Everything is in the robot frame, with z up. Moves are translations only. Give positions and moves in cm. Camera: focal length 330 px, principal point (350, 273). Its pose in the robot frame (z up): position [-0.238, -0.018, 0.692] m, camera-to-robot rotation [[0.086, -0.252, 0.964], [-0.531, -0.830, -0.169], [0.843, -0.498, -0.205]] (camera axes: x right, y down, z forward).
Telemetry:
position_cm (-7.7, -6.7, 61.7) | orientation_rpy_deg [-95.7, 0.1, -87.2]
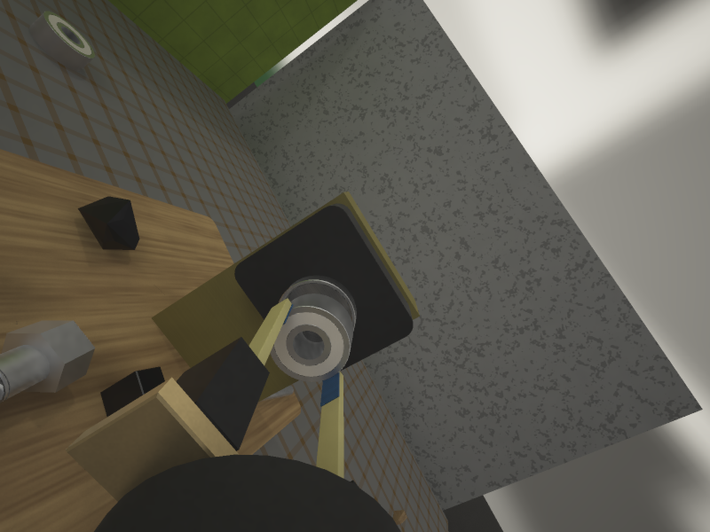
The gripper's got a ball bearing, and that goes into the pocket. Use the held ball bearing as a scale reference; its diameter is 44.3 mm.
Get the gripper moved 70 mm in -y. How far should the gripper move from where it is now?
(0.0, -7.0, 0.0)
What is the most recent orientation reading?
[-95.7, 0.1, -87.2]
